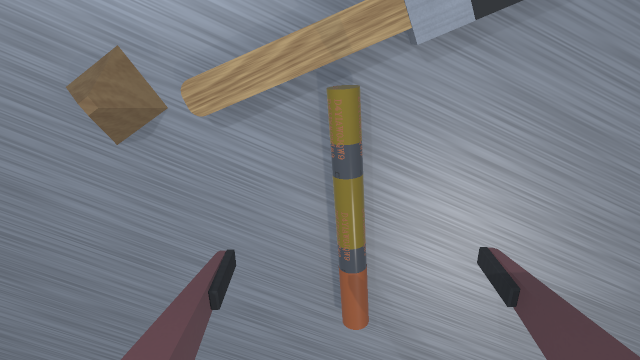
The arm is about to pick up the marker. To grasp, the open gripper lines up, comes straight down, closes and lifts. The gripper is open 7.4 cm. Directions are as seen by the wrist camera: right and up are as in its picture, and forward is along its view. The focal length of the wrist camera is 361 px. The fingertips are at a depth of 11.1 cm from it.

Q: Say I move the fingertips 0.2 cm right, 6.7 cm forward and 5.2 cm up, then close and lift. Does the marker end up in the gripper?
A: Yes.
